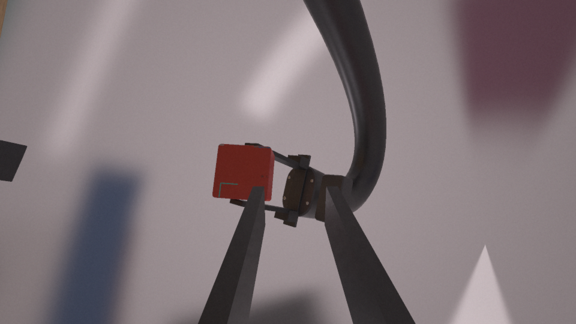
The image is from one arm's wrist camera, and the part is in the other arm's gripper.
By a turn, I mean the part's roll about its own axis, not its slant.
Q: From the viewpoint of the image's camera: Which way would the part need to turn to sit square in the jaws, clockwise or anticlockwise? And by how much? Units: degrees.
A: 8° clockwise
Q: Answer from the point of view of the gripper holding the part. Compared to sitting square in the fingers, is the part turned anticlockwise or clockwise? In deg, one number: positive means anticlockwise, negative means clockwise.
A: -8
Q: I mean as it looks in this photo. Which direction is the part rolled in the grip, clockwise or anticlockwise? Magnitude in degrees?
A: 8° anticlockwise
